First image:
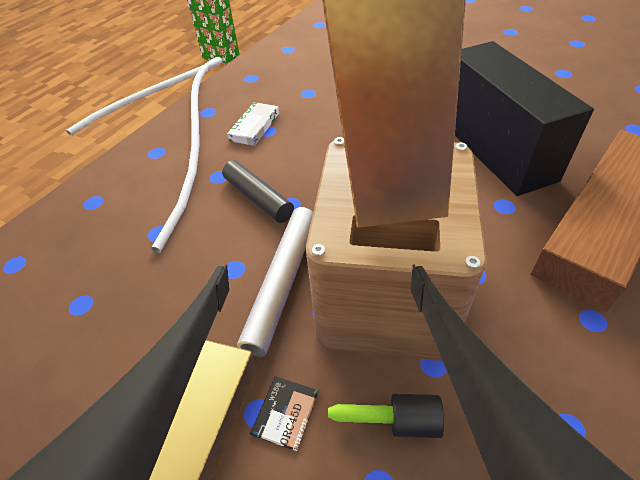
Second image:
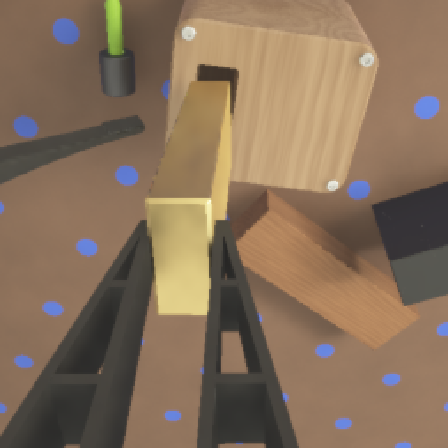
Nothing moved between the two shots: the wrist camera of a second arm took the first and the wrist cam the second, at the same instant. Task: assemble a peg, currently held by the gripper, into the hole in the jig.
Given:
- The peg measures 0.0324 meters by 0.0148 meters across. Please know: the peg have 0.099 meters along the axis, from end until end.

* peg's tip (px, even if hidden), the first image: (399, 209)
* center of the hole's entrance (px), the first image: (394, 232)
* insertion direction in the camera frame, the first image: [0.05, 0.66, 0.75]
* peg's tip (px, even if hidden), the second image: (211, 122)
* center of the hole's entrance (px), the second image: (213, 107)
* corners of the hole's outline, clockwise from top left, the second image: (197, 62), (240, 69), (228, 147), (188, 142)
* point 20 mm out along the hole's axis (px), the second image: (210, 129)
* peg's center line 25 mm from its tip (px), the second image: (206, 146)
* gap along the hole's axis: 12.6 mm
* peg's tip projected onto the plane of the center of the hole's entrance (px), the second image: (213, 108)
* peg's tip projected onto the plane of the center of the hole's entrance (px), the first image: (396, 232)
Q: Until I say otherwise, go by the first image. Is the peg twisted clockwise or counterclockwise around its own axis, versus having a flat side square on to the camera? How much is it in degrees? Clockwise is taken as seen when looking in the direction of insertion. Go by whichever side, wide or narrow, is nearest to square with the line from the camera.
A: 6° counterclockwise
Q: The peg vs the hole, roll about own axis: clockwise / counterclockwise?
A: counterclockwise
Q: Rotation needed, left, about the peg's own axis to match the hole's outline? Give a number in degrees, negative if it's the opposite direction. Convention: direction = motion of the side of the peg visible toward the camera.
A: 9
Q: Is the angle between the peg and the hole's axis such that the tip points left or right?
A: right
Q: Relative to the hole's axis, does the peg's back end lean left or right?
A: left
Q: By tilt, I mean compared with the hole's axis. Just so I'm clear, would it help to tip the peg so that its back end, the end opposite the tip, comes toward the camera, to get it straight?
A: No
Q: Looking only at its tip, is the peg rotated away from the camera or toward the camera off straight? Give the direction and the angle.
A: Away from the camera, 2°
